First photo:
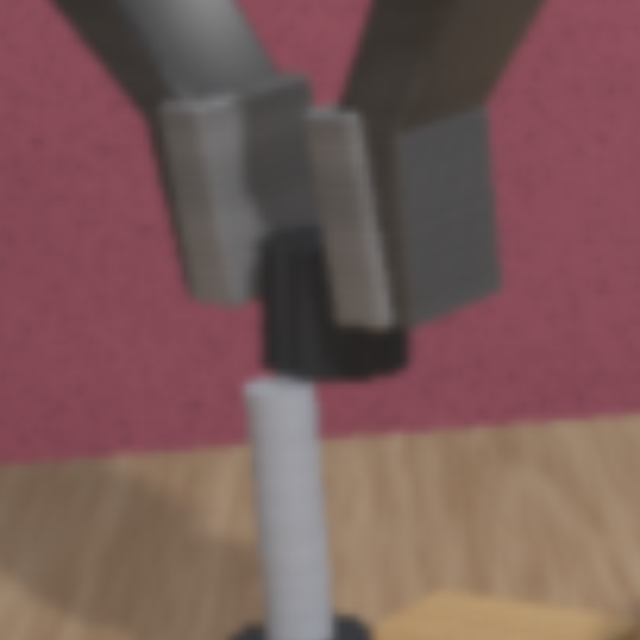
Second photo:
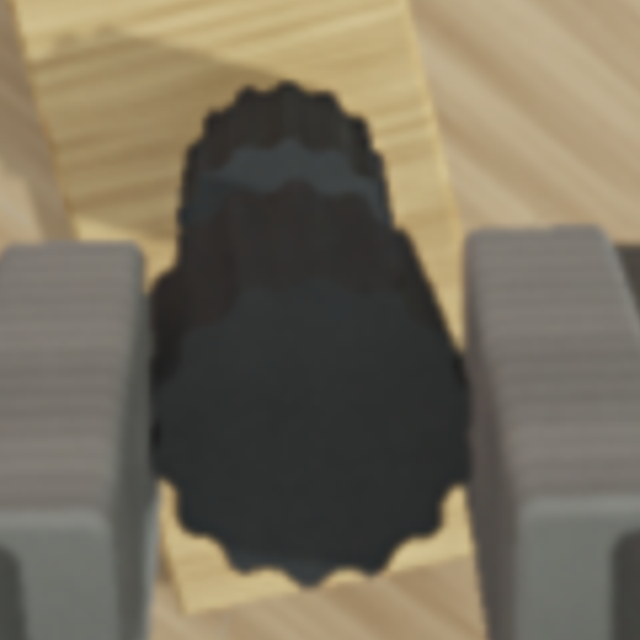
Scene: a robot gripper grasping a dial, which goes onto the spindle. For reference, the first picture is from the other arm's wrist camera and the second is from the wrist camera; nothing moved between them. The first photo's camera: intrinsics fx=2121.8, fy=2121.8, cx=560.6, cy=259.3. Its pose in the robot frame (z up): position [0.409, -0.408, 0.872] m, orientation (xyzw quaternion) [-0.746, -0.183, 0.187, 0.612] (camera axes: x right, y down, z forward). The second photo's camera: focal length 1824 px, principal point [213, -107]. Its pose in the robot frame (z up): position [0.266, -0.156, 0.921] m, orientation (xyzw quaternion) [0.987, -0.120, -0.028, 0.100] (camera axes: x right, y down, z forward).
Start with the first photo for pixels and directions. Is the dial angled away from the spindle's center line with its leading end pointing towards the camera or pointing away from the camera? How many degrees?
2 deg away
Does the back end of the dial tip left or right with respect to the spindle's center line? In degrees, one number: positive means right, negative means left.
4
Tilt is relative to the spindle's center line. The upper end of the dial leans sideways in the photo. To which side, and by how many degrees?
Right, 4°
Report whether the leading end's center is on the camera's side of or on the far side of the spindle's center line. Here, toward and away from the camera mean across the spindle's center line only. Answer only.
Far side
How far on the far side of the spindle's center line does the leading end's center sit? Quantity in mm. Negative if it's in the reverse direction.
5.4
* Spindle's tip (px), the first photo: [279, 385]
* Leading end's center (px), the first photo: [336, 363]
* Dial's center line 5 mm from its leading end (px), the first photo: [336, 324]
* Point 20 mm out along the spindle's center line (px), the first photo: [265, 220]
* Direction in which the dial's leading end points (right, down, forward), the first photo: [-0.01, 0.98, 0.21]
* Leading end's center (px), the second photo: [291, 317]
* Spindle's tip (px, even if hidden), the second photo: [288, 440]
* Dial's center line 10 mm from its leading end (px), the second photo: [305, 388]
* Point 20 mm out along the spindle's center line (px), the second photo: [291, 626]
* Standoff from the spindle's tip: 0.8 mm
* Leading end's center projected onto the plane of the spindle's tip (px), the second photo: [291, 312]
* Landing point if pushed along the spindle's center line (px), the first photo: [337, 370]
